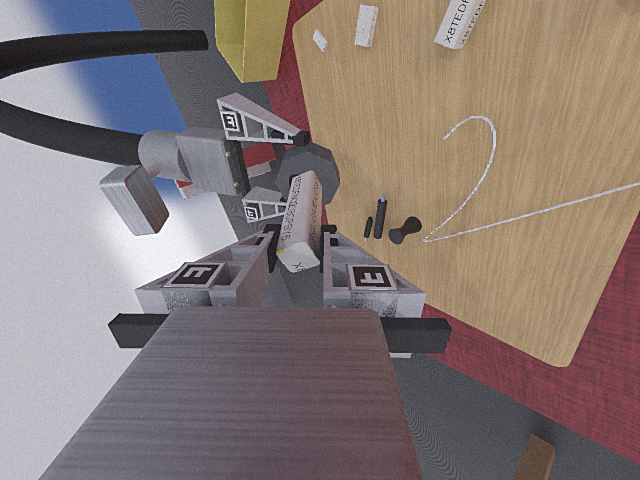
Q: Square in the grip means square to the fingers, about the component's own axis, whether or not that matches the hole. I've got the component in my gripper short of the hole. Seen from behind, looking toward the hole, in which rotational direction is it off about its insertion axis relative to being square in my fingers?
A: Counter-clockwise
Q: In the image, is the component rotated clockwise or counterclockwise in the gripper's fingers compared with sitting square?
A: counterclockwise
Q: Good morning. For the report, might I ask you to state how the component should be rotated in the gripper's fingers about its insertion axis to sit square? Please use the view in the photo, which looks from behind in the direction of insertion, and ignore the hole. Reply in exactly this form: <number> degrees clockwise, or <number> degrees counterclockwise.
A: 25 degrees clockwise
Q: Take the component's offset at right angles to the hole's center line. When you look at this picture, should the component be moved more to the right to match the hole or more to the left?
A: left
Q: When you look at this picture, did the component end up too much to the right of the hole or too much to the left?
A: right
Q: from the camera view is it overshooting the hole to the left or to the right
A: to the right
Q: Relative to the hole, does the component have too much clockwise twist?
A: No.
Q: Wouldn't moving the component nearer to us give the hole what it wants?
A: No
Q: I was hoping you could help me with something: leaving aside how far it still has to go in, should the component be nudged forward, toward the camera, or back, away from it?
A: back
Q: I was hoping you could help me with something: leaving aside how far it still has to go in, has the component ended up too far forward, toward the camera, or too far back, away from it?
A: forward
